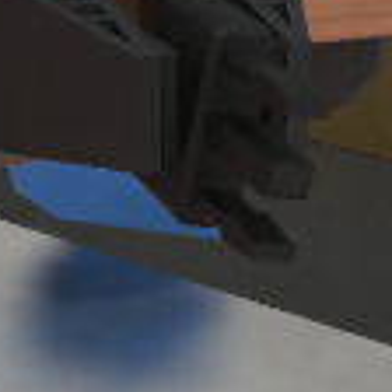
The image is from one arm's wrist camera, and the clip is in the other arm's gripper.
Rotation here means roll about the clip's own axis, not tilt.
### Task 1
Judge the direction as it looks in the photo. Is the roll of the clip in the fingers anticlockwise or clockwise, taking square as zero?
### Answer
clockwise

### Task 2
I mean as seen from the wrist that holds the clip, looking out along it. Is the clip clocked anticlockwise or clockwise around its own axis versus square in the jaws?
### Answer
anticlockwise

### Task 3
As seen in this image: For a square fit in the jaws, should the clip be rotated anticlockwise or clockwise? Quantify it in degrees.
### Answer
12.6° anticlockwise

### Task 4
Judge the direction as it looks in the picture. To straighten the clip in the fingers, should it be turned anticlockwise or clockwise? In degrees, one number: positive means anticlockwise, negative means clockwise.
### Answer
+12.6

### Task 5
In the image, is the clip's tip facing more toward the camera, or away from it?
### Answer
toward
